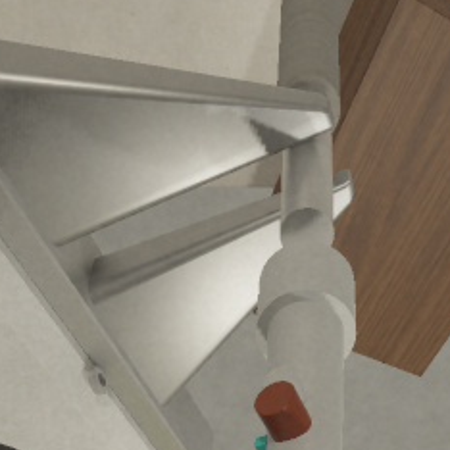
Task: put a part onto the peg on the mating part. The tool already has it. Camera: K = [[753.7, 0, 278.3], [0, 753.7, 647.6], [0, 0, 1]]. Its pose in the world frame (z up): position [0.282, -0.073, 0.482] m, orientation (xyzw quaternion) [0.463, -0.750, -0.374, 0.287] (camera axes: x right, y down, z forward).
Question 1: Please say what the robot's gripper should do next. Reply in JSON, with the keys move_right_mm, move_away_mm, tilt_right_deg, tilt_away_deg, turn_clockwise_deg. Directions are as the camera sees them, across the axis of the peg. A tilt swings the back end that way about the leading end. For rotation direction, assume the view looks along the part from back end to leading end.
{"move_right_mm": 0.0, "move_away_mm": -0.3, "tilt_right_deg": 0, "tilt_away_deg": 0, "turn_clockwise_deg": 0}
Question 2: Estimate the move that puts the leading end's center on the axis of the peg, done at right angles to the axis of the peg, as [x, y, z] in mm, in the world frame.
[0.3, -0.1, 0.0]
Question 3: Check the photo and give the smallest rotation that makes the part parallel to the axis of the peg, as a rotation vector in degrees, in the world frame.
[0, 0, 0]
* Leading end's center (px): [306, 285]
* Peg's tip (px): [306, 235]
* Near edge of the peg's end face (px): [307, 207]
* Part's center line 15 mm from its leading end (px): [305, 362]
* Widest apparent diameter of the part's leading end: 95 px
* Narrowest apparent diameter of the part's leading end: 86 px
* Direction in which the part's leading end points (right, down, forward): [0.03, -0.87, 0.49]
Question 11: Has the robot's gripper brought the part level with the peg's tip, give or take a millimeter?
No
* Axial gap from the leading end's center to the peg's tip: 10.8 mm
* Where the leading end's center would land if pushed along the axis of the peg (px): [307, 237]
